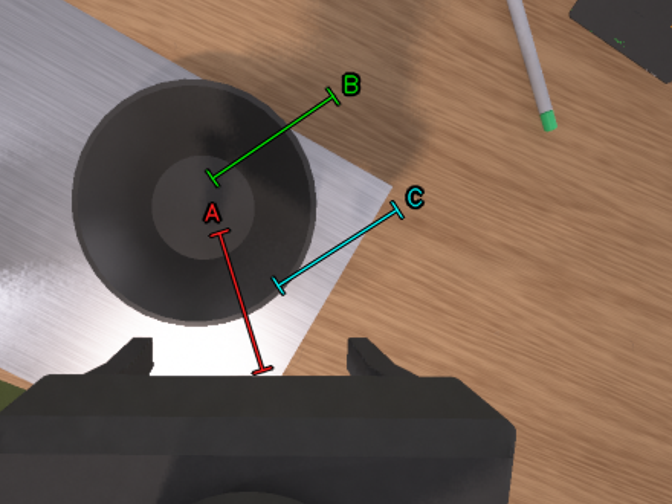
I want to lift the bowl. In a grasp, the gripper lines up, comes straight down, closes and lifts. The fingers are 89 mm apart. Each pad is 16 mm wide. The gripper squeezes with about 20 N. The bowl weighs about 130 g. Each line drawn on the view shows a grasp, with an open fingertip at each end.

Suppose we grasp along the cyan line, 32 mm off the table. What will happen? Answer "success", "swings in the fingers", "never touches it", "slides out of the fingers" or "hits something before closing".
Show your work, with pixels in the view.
Open fingertips: [278, 285] and [397, 209]
Way in: a finger hits the bowl at [268, 301].
Answer: hits something before closing
